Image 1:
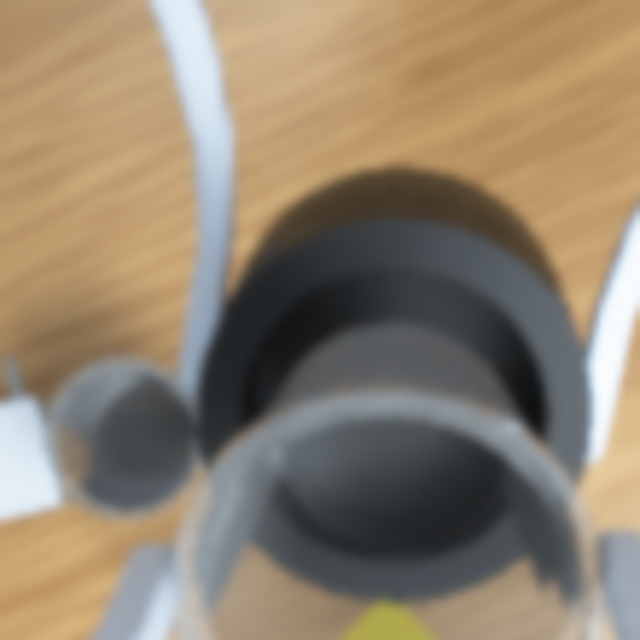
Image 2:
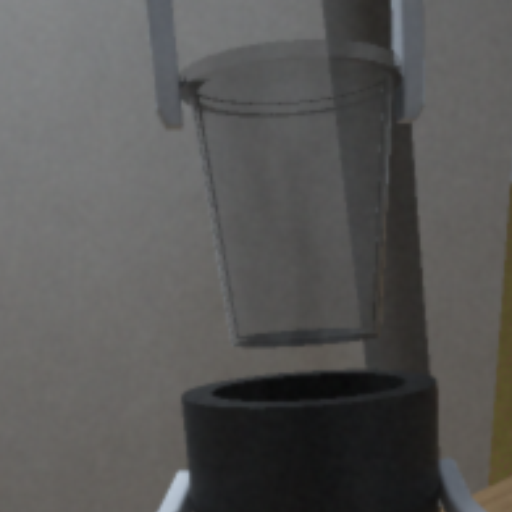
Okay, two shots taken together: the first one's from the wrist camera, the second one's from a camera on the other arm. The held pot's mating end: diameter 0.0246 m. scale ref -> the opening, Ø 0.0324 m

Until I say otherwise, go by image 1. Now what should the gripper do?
It's lined up and straight, so push it straight in.
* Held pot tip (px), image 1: (393,442)
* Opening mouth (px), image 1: (394,420)
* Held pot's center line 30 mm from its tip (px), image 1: (388,554)
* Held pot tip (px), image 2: (305,339)
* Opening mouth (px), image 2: (308,385)
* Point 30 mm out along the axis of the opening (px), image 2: (297,196)
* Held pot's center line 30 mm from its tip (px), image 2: (294,145)
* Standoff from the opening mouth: 8 mm
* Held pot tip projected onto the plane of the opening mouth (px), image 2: (308,385)
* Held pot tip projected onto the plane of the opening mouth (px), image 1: (394,420)
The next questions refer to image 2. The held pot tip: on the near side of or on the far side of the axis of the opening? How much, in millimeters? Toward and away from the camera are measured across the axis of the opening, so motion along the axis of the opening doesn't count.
0 mm
